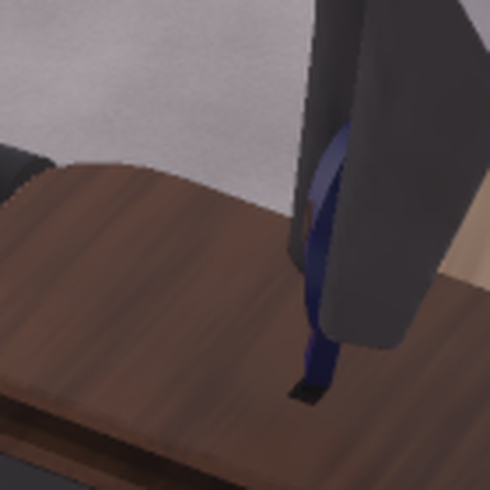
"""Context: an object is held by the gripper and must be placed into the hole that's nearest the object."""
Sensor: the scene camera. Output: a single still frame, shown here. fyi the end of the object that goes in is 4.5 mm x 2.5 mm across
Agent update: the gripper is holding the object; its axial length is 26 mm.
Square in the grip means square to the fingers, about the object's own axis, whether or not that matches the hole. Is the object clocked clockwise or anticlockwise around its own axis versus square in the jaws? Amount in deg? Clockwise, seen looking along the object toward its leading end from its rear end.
Unclear from this view: somewhere between 24 deg clockwise and 9 deg anticlockwise. A closer look or another angle would help.

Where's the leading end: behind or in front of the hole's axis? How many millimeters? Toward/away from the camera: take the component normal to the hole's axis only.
In front, 3.0 mm

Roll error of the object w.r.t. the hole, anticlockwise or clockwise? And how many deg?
Unclear from this view: somewhere between 6 deg clockwise and 27 deg anticlockwise. I'd look again from closer, or from another side.

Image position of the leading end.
[317, 373]

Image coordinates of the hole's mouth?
[309, 390]

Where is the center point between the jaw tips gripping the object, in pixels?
[340, 304]

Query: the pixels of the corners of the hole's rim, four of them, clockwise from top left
[304, 374], [332, 385], [314, 406], [286, 396]

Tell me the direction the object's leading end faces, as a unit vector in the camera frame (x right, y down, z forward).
[-0.21, 0.91, 0.35]

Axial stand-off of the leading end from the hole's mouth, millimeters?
3.6 mm

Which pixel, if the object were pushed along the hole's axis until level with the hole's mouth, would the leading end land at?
[308, 407]
